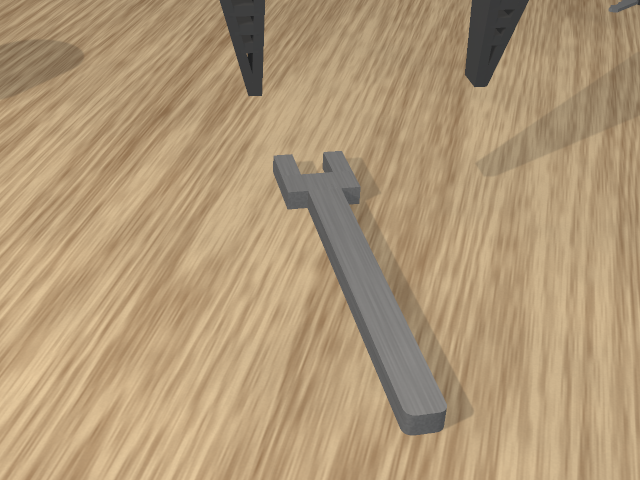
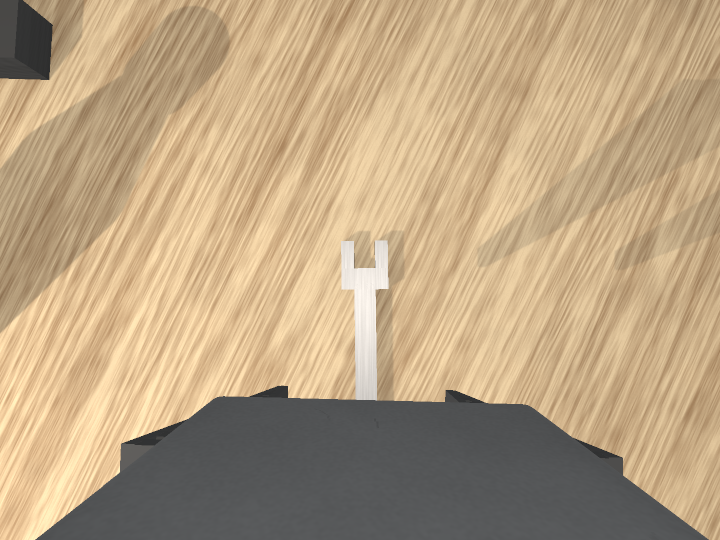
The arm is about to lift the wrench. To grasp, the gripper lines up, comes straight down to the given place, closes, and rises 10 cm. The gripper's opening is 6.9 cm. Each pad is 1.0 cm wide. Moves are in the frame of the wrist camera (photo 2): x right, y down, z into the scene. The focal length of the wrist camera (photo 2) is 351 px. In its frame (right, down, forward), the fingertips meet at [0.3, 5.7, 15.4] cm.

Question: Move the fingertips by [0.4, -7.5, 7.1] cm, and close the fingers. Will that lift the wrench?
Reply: Yes
